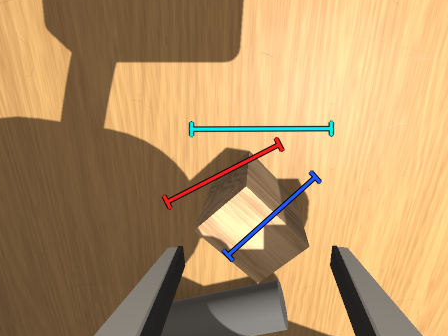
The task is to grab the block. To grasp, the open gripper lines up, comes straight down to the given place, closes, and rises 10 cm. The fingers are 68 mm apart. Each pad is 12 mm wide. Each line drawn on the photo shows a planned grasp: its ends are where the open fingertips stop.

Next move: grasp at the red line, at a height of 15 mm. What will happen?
It slips out as the fingers close.
